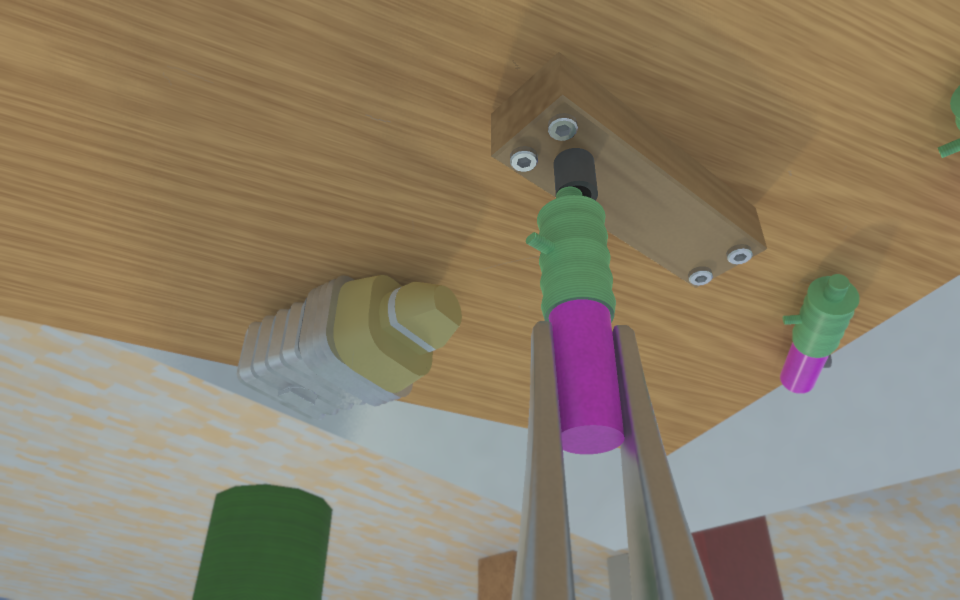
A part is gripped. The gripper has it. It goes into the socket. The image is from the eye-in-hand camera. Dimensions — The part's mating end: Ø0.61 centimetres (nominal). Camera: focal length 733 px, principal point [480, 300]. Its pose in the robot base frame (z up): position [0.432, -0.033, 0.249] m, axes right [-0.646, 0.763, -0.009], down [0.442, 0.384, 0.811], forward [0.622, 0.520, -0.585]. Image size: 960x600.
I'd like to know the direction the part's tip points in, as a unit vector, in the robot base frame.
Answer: [0.00, 0.00, -1.00]
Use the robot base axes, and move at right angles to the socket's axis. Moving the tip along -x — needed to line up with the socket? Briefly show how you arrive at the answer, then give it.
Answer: Move right ≈ 1.8 mm, along [-0.76, 0.65, 0.00]
Move to the far side ≈ 0.5 mm, along [0.65, 0.76, 0.00]
x: 1.8 × -0.76 + 0.5 × 0.65 = -1.0 mm
Answer: Yes
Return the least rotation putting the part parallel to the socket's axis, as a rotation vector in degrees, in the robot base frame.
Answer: [0, 0, 0]
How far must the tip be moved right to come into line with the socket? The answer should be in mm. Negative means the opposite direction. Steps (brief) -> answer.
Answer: Tip at [569, 195], socket at [576, 195]
Gap along the axis ≈ 0.1 mm
Pushed straight in, it lands at [568, 195]
Its miss has a component of 7.8 px left
Scale that way ≈ 4.42 px/mm
Offset = 7.8 / 4.42 = 1.8 mm
Answer: +1.8
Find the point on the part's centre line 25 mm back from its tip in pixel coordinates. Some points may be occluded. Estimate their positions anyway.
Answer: [576, 282]
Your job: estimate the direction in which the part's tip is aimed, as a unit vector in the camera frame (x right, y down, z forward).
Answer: [0.01, -0.81, 0.59]
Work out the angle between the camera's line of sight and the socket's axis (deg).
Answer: 46
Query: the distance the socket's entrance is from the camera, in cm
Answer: 17.1 cm
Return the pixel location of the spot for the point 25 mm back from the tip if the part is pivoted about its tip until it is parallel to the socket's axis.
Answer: [576, 282]
